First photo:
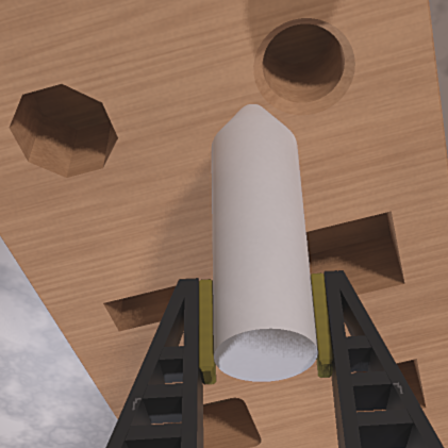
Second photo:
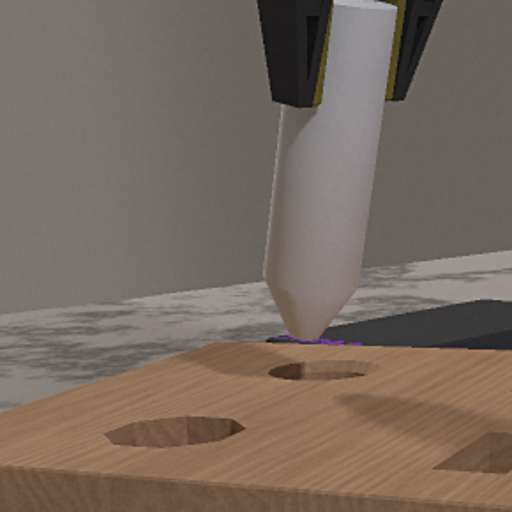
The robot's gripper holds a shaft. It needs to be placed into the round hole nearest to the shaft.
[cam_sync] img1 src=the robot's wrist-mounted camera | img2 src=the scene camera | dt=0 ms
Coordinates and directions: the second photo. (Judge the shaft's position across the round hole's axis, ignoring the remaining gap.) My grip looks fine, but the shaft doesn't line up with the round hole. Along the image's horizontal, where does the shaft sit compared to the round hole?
To the left of it.

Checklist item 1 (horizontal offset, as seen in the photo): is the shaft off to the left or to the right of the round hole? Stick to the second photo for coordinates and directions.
Left

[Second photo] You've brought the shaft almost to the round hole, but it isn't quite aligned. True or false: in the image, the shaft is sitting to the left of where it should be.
True

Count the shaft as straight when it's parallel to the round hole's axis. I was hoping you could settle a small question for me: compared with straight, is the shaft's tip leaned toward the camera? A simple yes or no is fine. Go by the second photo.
No

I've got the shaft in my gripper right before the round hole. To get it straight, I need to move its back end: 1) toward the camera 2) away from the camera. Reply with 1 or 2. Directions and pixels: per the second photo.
2

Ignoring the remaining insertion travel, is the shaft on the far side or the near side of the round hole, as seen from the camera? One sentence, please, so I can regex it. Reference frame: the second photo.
It is on the near side.

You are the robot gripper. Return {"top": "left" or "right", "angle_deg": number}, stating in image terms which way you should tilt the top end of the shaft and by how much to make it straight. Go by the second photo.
{"top": "left", "angle_deg": 10}

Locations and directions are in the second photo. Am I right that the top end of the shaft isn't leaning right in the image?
No

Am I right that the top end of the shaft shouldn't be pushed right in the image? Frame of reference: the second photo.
Yes
